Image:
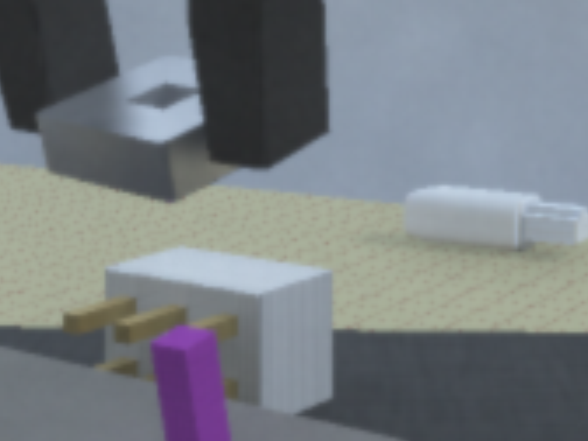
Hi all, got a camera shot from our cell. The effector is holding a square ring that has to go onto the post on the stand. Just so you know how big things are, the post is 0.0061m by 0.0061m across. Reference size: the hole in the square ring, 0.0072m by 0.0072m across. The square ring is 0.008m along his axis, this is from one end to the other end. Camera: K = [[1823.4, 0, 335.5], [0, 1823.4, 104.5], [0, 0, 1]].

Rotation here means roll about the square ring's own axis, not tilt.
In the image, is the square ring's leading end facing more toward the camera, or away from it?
Away

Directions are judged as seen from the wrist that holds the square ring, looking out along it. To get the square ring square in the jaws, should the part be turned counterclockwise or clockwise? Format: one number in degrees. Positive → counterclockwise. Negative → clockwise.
+5
